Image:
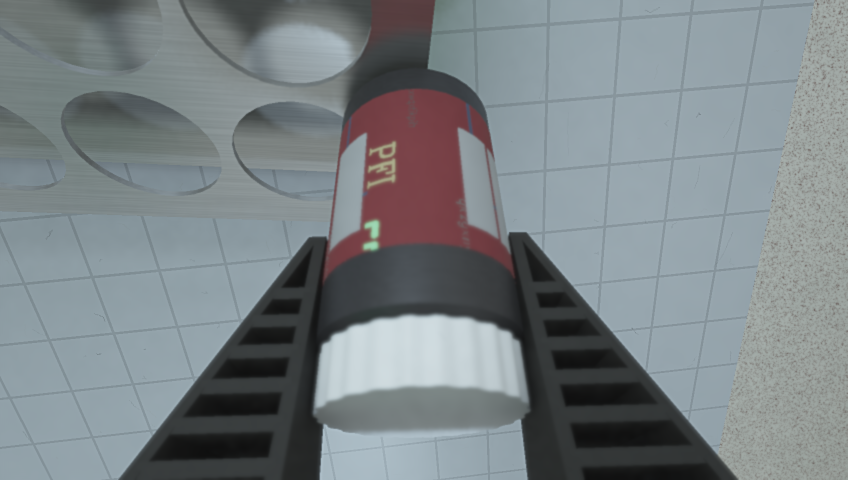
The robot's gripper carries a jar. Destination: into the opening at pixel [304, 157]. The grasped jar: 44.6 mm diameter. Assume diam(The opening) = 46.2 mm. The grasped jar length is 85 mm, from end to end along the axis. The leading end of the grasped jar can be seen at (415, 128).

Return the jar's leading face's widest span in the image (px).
131 px
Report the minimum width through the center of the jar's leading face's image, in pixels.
103 px
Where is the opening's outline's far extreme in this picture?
(306, 200)
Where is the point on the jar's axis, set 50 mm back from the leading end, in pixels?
(418, 265)
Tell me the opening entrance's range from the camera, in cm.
15.6 cm
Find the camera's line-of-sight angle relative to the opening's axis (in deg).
46°
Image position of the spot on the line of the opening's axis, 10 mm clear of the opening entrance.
(300, 179)
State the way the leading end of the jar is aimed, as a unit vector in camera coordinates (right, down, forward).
[-0.03, -0.82, 0.57]
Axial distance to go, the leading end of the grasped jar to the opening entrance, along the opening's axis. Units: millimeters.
2.6 mm
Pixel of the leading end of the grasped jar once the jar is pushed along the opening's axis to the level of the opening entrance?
(415, 122)
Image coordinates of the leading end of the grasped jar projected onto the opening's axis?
(303, 163)
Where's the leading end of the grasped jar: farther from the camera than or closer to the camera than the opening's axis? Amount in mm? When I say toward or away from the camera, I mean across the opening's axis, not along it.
closer, 21.0 mm
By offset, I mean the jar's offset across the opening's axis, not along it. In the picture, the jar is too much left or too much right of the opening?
Too much right
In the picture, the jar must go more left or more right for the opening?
More left
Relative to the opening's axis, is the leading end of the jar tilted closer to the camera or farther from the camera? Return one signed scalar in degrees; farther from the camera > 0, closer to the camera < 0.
0
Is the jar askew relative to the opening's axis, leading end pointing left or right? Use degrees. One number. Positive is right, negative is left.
0
